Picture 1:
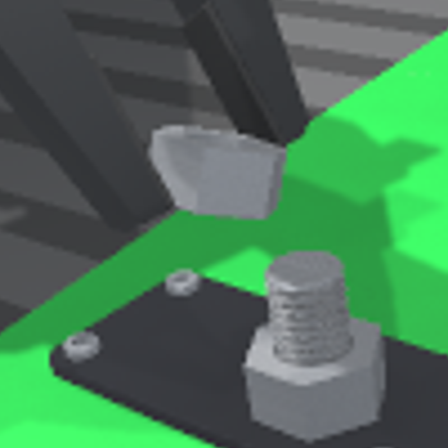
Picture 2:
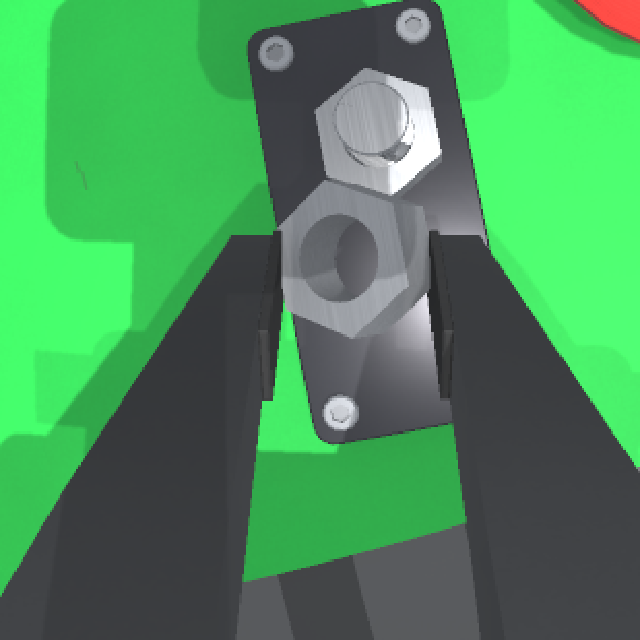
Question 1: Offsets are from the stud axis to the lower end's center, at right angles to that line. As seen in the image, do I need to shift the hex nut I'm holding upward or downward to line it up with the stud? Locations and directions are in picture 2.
upward
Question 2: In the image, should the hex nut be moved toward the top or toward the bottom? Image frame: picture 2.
Top
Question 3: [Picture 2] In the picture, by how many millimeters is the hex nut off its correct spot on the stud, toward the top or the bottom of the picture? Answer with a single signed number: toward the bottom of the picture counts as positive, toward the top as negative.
+22 mm
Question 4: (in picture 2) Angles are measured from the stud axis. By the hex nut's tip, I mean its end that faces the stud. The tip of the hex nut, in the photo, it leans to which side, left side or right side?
right
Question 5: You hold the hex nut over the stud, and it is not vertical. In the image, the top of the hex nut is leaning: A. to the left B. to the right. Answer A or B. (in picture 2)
A
